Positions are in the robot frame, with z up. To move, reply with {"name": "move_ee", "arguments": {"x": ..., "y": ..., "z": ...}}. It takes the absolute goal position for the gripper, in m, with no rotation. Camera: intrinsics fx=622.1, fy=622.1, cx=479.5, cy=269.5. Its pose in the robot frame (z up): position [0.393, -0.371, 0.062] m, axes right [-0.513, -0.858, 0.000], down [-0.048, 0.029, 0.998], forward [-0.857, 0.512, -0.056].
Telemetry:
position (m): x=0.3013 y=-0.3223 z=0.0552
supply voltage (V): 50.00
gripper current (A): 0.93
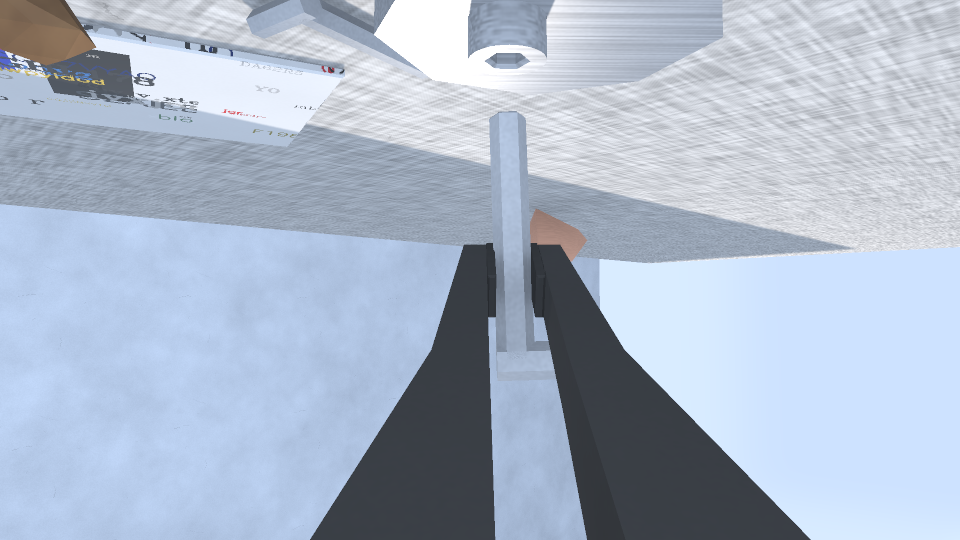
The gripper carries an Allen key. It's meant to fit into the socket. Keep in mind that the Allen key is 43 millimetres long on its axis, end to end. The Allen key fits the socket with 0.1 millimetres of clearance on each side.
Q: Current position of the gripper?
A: x=0.3013 y=-0.3223 z=0.0552

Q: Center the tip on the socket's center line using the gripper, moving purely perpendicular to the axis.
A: {"name": "move_ee", "arguments": {"x": 0.2998, "y": -0.3215, "z": 0.0552}}
